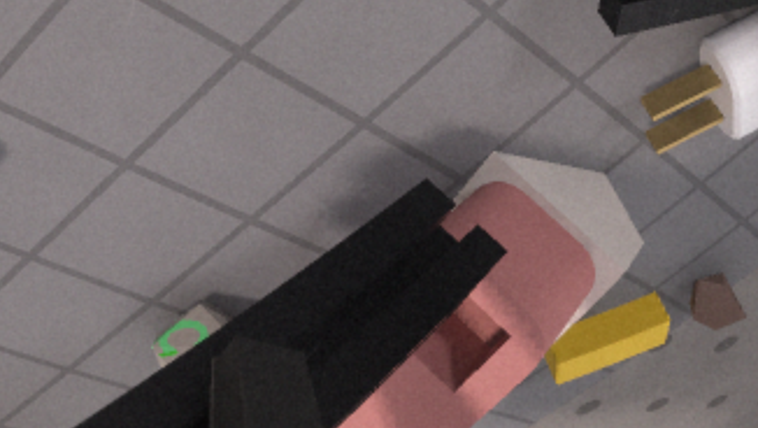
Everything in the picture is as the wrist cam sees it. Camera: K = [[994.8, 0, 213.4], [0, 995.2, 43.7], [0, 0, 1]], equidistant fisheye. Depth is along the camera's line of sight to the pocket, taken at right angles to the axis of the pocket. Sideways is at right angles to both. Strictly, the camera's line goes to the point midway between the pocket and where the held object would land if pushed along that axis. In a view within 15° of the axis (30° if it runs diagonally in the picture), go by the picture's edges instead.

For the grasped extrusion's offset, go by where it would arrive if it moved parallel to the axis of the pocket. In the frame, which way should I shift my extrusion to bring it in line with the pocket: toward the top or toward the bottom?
bottom
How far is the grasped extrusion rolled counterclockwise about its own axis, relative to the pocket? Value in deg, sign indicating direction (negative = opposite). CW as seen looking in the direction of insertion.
1
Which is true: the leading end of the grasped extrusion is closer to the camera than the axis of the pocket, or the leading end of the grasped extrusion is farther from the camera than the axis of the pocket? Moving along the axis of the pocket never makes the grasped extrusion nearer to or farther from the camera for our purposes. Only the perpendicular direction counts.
closer
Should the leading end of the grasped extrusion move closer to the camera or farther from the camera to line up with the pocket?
farther
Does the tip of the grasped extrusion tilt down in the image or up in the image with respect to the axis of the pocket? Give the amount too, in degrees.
0°
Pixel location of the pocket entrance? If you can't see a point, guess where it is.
(445, 331)
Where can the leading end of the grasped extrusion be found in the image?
(438, 249)
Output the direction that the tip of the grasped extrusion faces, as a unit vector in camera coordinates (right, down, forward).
[0.61, -0.22, 0.76]
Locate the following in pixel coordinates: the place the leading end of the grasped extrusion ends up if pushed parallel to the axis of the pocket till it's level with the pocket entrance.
(460, 229)
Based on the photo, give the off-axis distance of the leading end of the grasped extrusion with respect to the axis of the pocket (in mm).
23.6 mm
